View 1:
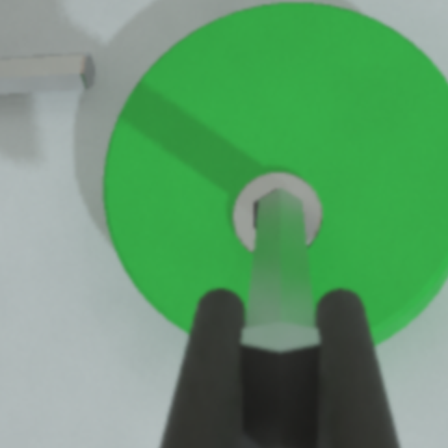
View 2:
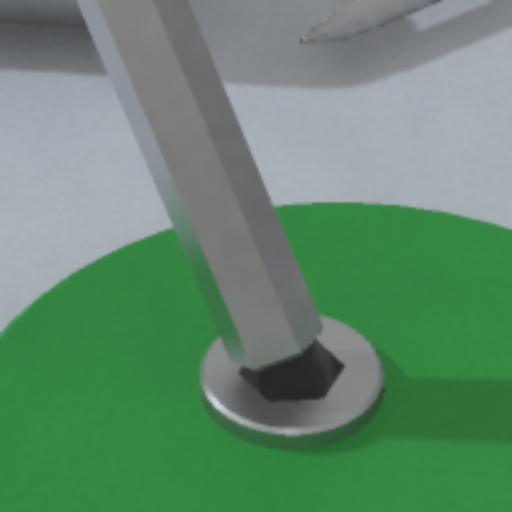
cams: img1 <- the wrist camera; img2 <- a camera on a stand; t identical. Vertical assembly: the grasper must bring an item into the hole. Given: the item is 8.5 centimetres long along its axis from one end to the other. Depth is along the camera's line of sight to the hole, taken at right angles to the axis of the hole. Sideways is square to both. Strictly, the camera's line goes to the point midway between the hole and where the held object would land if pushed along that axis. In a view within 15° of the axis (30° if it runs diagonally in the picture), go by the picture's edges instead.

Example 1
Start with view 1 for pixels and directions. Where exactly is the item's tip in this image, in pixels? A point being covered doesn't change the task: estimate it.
(280, 211)
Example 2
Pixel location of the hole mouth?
(276, 213)
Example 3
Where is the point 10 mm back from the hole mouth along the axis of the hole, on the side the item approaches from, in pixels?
(267, 199)
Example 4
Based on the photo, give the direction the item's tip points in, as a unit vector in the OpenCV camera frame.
[0.02, -0.38, 0.92]
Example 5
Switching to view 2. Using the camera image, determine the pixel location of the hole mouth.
(291, 369)
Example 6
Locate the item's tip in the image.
(279, 349)
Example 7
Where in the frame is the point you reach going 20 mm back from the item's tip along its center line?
(196, 153)
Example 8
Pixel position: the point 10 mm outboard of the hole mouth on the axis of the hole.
(293, 284)
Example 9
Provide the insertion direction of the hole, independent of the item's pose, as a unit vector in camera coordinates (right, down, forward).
[0.03, 0.68, 0.73]
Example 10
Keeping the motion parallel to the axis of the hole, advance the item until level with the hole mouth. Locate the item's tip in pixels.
(278, 372)
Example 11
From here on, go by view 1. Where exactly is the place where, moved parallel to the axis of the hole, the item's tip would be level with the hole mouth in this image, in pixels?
(282, 215)
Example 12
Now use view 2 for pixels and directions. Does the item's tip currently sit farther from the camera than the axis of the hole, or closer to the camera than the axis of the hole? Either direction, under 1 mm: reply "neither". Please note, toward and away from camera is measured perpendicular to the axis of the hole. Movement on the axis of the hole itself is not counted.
neither
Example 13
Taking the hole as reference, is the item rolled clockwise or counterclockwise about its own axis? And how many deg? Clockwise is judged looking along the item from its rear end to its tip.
2 deg clockwise
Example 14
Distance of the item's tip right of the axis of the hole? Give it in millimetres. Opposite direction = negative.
-1.2
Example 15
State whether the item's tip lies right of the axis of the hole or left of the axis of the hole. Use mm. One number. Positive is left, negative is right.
1.2
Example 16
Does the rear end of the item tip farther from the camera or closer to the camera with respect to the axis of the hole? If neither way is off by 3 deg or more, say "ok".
farther
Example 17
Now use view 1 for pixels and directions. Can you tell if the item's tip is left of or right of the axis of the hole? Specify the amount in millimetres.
1.0 mm right
